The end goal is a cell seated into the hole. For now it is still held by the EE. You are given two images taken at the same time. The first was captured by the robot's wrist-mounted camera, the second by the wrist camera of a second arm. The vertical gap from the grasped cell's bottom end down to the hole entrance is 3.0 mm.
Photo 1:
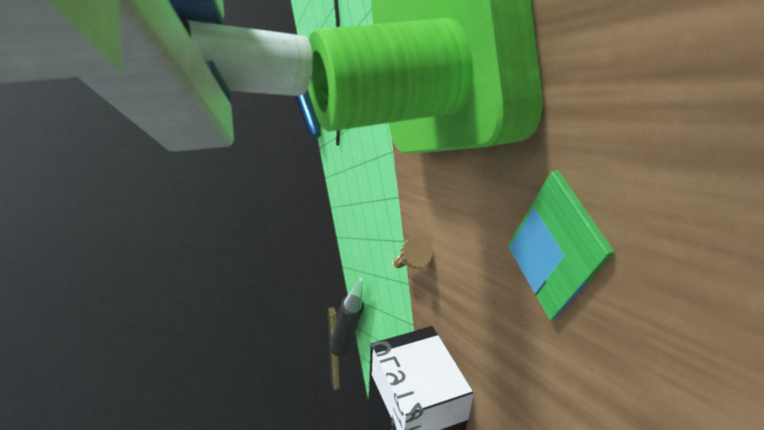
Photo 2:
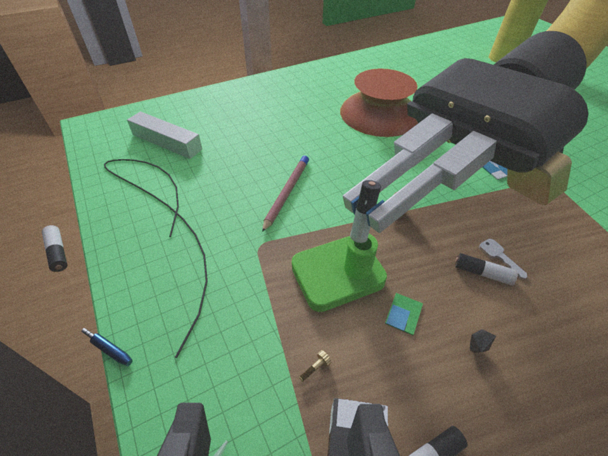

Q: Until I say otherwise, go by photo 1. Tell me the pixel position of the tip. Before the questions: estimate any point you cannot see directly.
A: [302, 66]

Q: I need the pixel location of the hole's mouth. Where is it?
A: [319, 81]

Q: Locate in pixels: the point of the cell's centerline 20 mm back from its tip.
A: [220, 57]

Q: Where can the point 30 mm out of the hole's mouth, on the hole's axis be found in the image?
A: [192, 96]

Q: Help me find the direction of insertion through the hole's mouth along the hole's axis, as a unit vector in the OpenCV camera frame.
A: [0.93, -0.19, 0.32]

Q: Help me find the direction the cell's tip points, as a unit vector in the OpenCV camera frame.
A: [0.87, -0.03, 0.50]

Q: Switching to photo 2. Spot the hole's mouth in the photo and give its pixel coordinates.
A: [363, 243]

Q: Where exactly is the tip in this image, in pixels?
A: [358, 237]

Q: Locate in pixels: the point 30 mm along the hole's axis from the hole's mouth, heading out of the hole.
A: [368, 218]

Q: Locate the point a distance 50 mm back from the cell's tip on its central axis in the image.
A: [371, 184]

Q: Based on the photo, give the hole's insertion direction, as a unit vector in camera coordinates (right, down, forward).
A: [-0.01, 0.66, 0.75]

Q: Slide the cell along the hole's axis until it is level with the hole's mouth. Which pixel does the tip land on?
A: [358, 240]

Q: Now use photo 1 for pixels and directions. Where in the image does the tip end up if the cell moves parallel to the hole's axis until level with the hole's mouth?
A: [314, 65]

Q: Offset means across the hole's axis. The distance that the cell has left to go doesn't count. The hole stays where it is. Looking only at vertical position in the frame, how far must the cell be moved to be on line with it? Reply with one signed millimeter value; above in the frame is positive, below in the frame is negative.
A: -4 mm

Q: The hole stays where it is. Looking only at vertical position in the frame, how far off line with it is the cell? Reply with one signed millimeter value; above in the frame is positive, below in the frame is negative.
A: +4 mm

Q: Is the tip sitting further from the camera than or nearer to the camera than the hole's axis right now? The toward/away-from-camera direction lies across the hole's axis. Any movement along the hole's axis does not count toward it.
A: Further

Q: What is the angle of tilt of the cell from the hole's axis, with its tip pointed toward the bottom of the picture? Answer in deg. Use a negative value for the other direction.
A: 10.8

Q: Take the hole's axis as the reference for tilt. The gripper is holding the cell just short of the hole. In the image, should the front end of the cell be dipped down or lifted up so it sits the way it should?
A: up

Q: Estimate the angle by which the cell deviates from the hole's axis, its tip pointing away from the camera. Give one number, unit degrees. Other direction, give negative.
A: 8.8

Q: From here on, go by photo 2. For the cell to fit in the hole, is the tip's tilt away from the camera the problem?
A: No

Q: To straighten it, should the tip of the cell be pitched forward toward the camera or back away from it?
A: The tip should be pitched back away from the camera.

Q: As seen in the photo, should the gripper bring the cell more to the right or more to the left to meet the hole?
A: It should bring it more to the right.

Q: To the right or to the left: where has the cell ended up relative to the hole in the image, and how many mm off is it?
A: To the left, 4 mm
